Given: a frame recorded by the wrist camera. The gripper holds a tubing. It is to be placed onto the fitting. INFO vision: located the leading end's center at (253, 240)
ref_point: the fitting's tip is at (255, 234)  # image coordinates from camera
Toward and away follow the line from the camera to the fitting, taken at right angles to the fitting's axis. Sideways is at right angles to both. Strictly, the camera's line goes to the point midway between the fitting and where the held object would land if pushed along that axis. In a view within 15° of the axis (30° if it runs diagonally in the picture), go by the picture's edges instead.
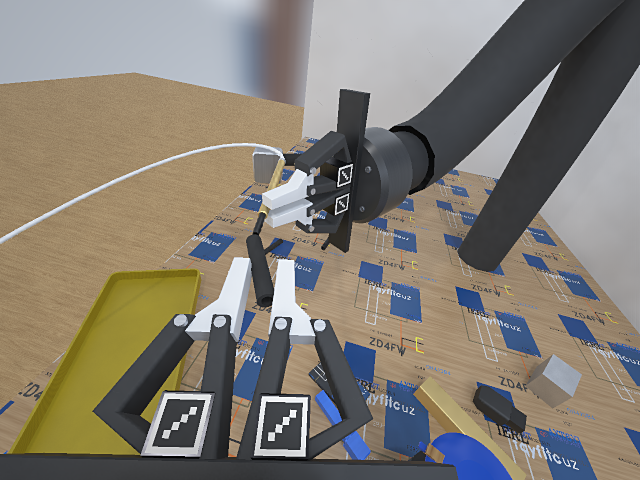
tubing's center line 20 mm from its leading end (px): (258, 263)
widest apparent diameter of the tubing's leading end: 15 px
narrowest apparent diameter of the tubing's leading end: 12 px
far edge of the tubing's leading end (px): (251, 246)
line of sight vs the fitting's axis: 37°
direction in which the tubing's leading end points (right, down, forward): [-0.32, -0.57, 0.76]
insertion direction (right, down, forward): [0.00, -0.58, 0.81]
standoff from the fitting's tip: 5.6 mm
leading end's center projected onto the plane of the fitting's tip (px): (255, 234)
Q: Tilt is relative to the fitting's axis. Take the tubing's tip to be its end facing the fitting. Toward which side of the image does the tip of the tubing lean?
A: Left
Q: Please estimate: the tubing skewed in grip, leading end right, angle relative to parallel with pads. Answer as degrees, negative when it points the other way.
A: -19
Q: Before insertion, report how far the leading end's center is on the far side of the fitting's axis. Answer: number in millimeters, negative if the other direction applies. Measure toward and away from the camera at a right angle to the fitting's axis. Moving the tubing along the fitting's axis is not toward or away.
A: +0.1
